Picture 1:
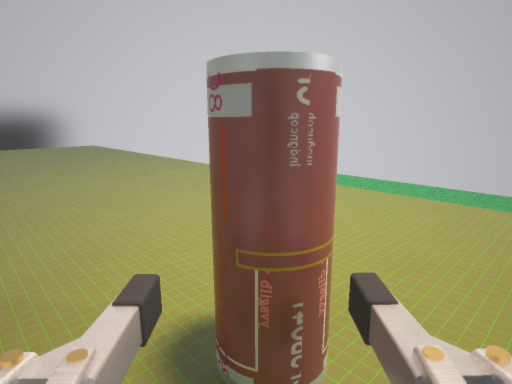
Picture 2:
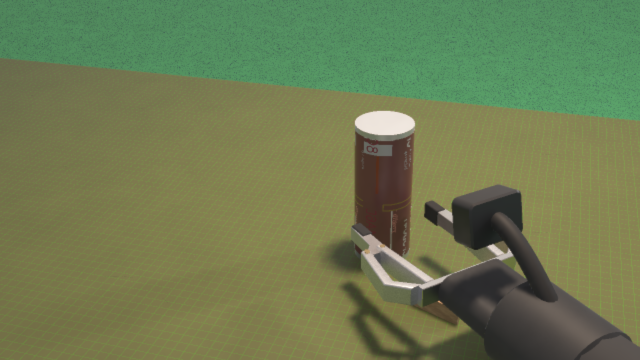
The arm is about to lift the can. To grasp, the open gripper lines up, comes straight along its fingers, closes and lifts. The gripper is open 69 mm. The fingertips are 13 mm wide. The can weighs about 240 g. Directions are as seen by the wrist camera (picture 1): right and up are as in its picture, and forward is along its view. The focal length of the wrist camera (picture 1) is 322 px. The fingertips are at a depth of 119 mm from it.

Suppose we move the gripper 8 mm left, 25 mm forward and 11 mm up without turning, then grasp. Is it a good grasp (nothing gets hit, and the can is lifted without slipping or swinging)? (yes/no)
no
